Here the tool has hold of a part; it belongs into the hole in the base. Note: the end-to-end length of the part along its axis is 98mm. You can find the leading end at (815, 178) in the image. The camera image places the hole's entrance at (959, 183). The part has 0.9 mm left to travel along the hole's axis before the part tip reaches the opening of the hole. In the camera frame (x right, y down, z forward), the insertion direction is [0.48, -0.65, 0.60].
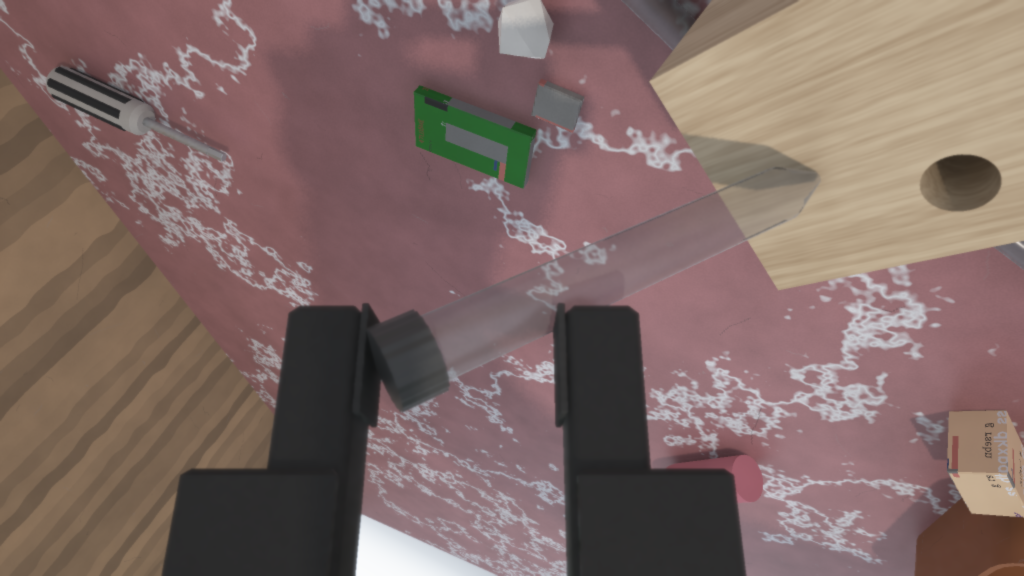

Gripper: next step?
Swing the part's back end 29.8° to the right and 7.7° further from the camera, pivoting on its leading end. Shift the part 25.2 mm to the right and 2.0 mm nearer to the camera. Then guide it straight in.

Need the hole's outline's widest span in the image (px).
82 px

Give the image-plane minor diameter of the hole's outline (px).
57 px

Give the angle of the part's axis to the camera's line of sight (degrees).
42.4°

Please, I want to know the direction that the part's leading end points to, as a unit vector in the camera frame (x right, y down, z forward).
[0.86, -0.37, 0.36]

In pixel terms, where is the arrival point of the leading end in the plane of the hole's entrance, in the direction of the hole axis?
(815, 176)

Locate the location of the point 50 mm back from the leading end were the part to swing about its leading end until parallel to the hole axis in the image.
(755, 344)
